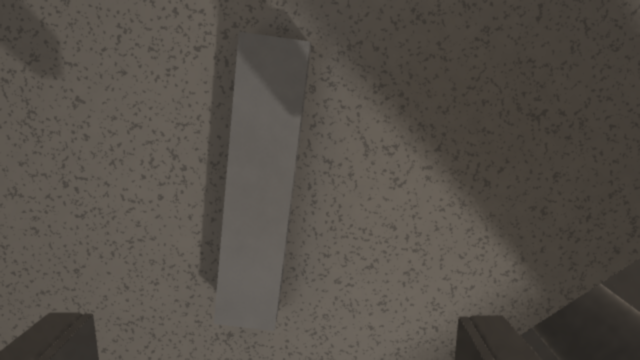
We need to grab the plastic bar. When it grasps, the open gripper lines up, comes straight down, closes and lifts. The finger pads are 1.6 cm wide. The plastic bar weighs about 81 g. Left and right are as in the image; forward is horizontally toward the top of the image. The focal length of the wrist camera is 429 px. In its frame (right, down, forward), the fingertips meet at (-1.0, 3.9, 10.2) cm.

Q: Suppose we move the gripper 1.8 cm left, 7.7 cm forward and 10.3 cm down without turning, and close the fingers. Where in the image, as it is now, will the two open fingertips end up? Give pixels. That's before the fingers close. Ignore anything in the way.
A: (156, 40) and (354, 42)

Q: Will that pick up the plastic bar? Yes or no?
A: Yes

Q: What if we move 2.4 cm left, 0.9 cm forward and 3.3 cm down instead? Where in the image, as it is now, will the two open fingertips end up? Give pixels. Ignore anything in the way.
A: (71, 252) and (347, 254)

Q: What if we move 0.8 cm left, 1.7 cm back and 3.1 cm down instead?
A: (126, 332) and (395, 334)
